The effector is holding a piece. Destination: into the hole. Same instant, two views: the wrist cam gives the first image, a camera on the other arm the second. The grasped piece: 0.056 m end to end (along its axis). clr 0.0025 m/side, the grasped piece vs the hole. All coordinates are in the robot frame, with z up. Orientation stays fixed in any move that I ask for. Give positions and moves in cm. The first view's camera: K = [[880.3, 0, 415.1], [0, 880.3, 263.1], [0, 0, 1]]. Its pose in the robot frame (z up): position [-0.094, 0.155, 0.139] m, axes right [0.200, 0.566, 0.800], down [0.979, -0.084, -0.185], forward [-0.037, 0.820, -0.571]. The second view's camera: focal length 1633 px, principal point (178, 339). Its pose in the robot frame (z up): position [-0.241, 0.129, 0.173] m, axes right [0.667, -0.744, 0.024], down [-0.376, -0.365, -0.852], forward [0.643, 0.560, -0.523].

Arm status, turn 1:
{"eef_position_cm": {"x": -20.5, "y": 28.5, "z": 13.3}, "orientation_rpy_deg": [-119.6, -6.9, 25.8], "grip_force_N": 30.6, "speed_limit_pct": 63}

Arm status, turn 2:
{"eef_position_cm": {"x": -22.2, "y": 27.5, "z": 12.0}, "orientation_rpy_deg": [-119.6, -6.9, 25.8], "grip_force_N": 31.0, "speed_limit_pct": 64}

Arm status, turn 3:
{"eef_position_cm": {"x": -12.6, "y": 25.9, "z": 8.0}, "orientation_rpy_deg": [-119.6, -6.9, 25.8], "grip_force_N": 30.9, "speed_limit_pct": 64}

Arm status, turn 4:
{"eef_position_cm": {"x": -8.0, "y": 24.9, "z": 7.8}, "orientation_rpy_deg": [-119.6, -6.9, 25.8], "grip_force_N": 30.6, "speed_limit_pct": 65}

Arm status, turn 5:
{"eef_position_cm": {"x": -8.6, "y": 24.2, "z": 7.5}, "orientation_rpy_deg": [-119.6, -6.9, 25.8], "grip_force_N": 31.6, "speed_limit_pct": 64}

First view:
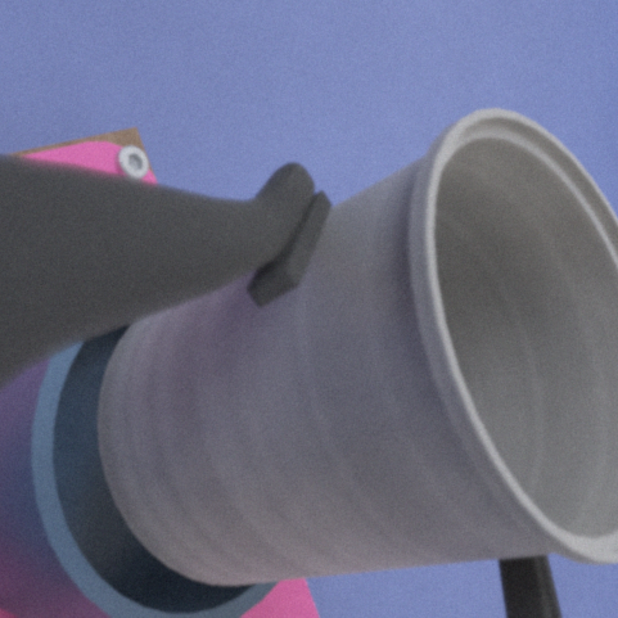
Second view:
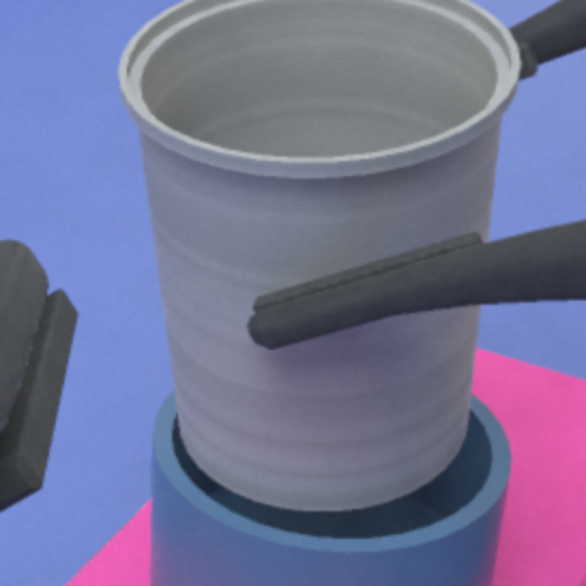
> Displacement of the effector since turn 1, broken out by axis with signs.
{"x": 11.9, "y": -4.3, "z": -5.8}
